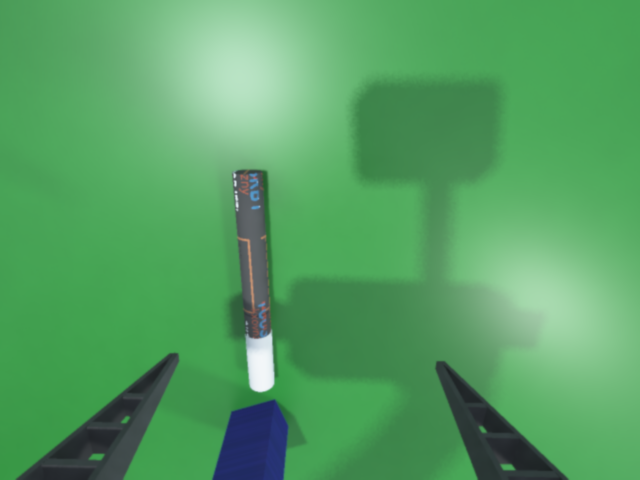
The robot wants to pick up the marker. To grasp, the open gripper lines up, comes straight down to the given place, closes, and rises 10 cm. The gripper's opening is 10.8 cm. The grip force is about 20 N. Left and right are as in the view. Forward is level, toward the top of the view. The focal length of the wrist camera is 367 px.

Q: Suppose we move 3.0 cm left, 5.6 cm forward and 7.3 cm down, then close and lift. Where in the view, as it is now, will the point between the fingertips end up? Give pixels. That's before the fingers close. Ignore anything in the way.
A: (255, 191)

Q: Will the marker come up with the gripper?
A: Yes
